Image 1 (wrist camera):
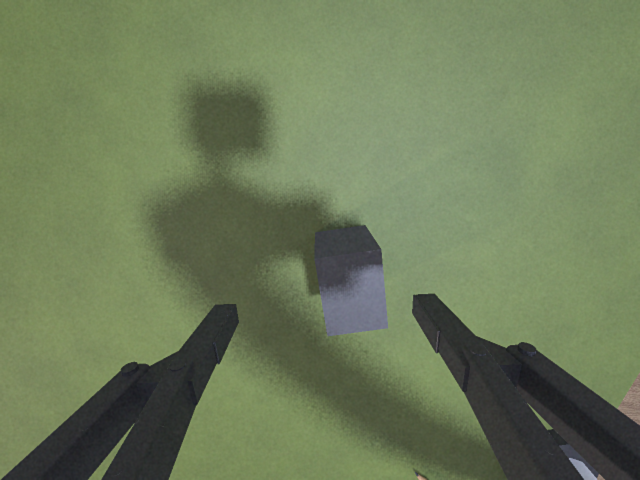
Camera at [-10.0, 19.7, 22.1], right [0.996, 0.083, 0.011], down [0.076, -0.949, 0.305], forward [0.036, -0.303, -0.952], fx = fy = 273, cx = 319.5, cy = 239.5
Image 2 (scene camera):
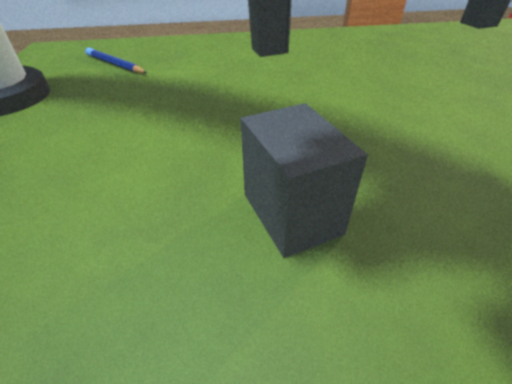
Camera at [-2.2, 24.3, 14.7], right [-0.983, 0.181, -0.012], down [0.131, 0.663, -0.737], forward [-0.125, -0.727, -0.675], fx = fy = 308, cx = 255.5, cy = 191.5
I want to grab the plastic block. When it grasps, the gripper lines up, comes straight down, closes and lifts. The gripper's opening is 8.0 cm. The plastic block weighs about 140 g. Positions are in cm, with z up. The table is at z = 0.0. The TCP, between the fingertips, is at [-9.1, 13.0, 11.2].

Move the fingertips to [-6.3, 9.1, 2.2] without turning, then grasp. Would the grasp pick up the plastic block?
Yes.
